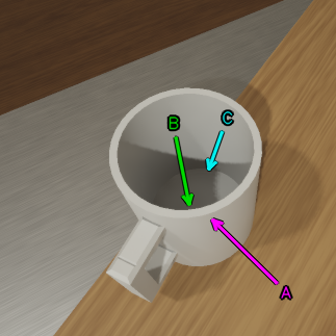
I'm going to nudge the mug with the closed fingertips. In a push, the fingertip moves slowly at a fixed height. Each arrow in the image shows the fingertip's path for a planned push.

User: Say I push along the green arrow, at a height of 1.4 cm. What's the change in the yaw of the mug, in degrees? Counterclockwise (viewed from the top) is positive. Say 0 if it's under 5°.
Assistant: 0
